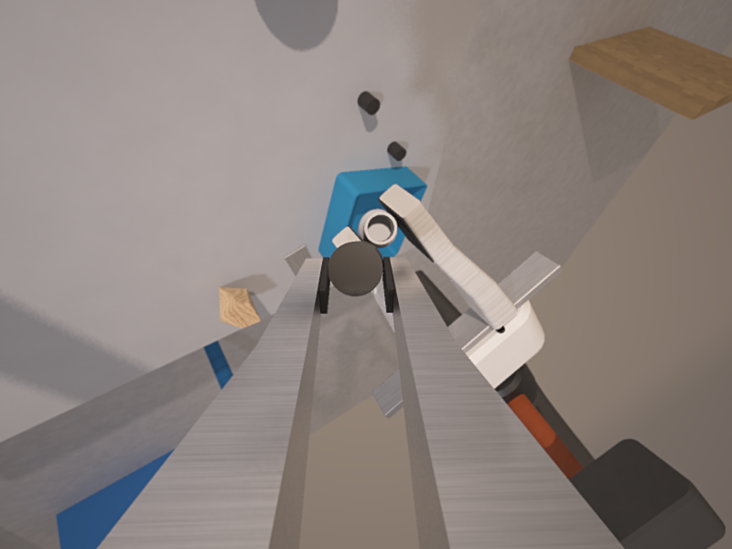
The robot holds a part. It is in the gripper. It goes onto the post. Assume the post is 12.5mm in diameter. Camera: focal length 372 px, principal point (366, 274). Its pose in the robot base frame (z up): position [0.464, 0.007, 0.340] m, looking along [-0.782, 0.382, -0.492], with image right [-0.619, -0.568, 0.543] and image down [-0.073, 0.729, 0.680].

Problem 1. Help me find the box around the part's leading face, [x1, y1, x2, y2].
[336, 240, 383, 288]
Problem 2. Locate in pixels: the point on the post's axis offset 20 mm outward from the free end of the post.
(384, 226)
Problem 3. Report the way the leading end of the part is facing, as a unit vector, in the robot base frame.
[-0.81, 0.27, -0.52]
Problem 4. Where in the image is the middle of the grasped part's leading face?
(360, 264)
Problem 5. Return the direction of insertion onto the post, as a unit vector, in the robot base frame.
[-0.75, 0.32, -0.57]
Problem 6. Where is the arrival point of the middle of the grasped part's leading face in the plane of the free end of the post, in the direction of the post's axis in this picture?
(360, 264)
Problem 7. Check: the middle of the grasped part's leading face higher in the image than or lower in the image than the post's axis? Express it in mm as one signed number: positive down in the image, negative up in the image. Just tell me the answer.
14
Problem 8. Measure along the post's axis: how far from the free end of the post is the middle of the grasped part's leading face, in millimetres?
Hard to tell from nearly end-on: roughly 0 to 10 mm. A look from the side would help.
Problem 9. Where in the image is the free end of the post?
(380, 228)
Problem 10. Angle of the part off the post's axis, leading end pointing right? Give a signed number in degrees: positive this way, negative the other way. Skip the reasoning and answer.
5
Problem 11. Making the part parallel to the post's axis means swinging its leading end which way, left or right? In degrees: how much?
left, 5 deg
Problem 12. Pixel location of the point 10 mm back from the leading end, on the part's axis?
(357, 266)
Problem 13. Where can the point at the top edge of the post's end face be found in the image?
(380, 211)
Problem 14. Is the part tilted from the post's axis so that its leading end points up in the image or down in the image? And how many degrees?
0 deg
